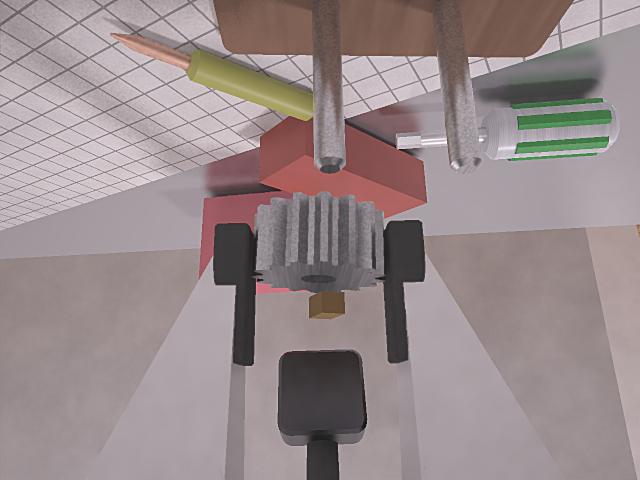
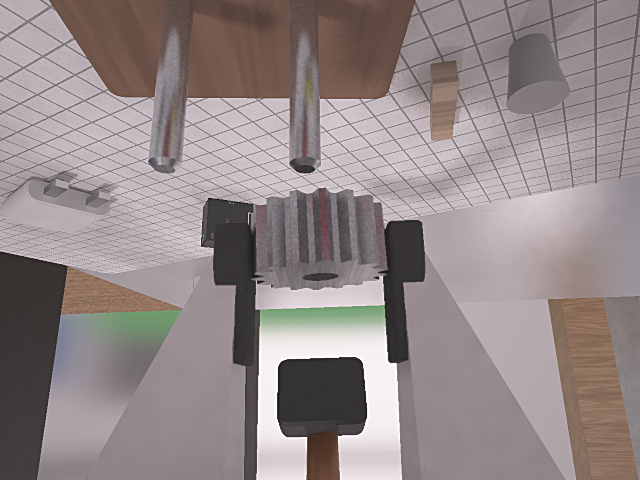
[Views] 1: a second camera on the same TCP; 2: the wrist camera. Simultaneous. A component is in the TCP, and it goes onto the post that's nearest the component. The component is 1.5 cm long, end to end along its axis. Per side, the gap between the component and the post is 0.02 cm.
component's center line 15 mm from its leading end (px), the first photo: (318, 278)
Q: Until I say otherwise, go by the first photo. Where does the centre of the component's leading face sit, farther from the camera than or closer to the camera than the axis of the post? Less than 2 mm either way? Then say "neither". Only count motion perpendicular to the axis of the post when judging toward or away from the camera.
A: neither
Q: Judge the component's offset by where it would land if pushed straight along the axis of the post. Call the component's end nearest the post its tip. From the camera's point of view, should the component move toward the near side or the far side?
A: Toward the near side.
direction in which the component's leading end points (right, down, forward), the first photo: [0.02, -0.95, 0.31]
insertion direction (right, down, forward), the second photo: [-0.02, -0.96, 0.29]
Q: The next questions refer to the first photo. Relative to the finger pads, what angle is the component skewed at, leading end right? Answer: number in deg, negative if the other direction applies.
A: 2.0
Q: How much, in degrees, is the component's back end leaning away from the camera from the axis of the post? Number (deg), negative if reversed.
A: -0.1
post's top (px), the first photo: (330, 169)
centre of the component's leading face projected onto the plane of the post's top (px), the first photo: (318, 171)
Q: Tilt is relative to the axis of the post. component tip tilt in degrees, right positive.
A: 2.0
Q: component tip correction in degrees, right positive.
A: -2.0
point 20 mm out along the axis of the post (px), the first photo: (332, 246)
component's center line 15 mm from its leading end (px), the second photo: (320, 276)
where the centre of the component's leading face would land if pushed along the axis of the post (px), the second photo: (316, 166)
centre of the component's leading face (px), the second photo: (317, 213)
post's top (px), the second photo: (305, 169)
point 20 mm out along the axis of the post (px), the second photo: (305, 247)
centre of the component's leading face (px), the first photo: (319, 217)
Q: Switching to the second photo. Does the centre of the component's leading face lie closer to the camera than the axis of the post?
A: yes
